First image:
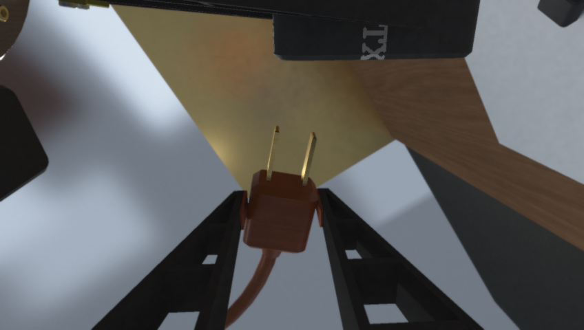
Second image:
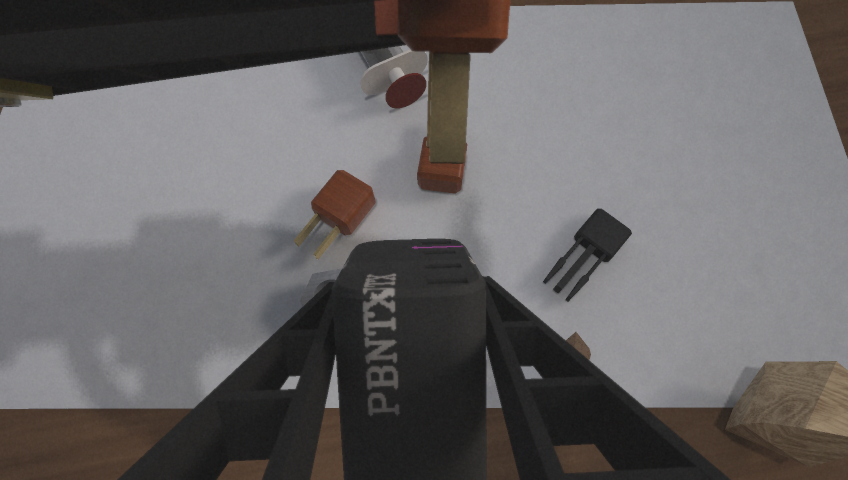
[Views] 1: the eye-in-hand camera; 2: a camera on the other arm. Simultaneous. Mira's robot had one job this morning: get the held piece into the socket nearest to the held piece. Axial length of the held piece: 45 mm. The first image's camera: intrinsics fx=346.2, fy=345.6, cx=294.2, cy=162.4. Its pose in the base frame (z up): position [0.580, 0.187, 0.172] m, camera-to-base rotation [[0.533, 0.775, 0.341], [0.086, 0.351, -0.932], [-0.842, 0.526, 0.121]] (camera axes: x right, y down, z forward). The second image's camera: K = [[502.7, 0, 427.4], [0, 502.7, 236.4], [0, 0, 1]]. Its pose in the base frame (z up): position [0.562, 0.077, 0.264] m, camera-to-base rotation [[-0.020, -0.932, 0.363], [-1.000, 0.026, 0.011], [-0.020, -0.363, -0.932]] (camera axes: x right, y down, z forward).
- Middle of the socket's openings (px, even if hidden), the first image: (312, 55)
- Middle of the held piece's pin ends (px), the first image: (295, 131)
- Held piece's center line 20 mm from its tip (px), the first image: (285, 183)
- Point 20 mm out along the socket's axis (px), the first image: (312, 117)
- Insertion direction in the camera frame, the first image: [-0.01, -0.94, -0.35]
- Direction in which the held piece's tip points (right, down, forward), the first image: [0.19, -0.90, -0.38]
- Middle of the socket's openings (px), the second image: (444, 273)
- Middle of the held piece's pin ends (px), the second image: (444, 155)
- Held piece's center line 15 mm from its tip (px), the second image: (447, 73)
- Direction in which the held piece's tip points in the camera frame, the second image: [-0.03, 0.93, 0.37]
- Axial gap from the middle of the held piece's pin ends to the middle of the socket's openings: 24.6 mm
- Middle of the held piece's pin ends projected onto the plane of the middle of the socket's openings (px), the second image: (447, 280)
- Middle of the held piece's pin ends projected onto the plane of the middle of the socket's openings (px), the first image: (294, 55)
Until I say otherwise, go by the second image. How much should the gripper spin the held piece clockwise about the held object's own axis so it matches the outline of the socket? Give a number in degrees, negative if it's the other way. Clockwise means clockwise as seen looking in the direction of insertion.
0
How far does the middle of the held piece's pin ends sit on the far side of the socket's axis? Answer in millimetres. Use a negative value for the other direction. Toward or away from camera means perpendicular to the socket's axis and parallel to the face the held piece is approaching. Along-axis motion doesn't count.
-5.6
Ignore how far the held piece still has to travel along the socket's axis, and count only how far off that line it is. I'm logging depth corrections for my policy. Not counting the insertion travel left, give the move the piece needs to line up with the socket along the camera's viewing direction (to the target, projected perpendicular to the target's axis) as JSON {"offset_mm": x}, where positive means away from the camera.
{"offset_mm": 5.6}
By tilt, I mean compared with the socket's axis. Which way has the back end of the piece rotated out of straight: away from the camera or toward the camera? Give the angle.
Toward the camera, 11°
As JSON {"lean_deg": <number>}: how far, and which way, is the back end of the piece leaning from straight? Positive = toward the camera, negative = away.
{"lean_deg": 11}
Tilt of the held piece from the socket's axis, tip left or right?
Left
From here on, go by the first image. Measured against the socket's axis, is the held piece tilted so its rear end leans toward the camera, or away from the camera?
Away
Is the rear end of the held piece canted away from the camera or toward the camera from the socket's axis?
Away
